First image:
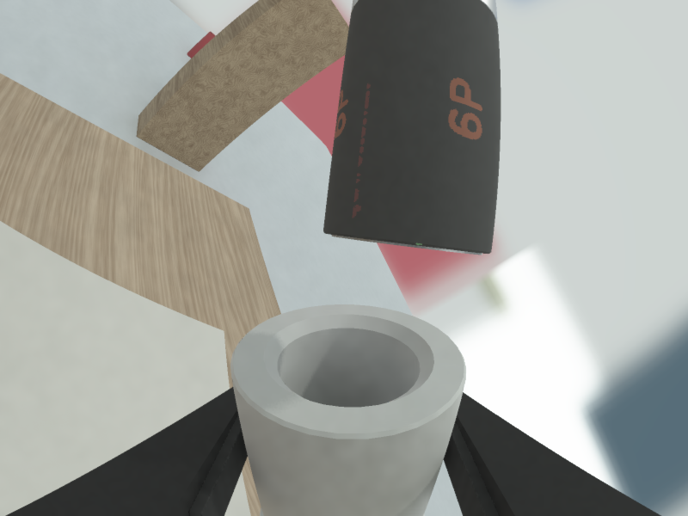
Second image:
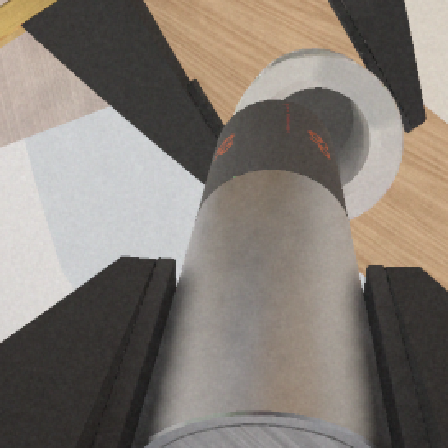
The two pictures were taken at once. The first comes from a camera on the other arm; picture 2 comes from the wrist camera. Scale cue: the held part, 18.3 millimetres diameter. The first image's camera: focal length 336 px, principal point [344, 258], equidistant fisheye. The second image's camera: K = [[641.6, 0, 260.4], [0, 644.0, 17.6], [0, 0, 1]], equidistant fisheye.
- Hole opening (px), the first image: [349, 351]
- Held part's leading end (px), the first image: [406, 244]
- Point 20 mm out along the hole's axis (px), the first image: [354, 199]
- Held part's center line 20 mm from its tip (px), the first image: [421, 75]
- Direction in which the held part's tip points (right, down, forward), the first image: [-0.11, 0.99, 0.08]
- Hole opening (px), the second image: [317, 142]
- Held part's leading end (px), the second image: [275, 155]
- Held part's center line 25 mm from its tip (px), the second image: [272, 232]
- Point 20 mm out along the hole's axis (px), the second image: [319, 160]
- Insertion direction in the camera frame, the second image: [0.07, 0.06, 1.00]
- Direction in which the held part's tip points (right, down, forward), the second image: [0.03, -0.16, 0.99]
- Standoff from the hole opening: 15.7 mm
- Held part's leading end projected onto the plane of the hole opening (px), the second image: [279, 141]
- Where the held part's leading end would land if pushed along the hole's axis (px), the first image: [395, 366]

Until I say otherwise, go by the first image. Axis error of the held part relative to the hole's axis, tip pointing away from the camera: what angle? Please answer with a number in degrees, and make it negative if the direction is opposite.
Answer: -12

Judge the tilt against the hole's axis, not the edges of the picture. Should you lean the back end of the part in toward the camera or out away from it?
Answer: toward

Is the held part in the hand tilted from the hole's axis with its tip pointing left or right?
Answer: Left

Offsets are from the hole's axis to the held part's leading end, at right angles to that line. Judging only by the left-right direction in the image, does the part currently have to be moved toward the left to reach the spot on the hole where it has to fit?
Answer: Yes

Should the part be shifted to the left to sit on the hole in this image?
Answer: Yes

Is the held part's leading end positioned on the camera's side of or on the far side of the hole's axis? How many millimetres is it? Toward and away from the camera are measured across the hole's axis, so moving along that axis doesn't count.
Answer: 2.9 mm to the camera's side

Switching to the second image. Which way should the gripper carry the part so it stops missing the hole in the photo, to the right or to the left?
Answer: It should carry it to the right.

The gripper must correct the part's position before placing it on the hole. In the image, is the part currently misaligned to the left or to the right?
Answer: To the left

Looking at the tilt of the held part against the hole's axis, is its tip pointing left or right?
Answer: Left

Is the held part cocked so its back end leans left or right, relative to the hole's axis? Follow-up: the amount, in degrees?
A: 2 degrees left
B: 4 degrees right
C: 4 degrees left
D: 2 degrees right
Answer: D

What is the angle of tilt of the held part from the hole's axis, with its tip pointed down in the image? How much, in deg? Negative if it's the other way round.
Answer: -13

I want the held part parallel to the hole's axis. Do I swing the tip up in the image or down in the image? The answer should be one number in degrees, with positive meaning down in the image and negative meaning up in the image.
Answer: +13
